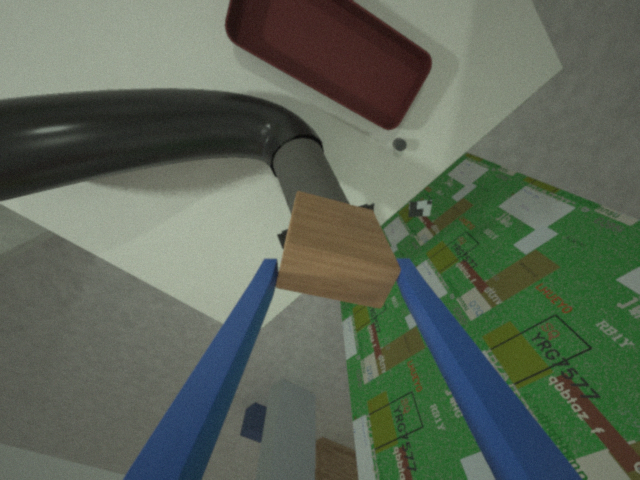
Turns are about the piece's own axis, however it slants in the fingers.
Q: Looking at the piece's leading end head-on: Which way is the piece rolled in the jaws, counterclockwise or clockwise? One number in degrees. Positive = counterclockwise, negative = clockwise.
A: 15.9
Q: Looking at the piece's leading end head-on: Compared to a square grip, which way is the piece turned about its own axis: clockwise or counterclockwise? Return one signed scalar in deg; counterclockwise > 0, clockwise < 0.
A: 15.9
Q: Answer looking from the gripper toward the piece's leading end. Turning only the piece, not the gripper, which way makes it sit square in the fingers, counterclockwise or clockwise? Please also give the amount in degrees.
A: Counterclockwise, 15.9°
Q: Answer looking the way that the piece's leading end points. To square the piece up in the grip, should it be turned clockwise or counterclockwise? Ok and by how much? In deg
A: Counterclockwise, 15.9°
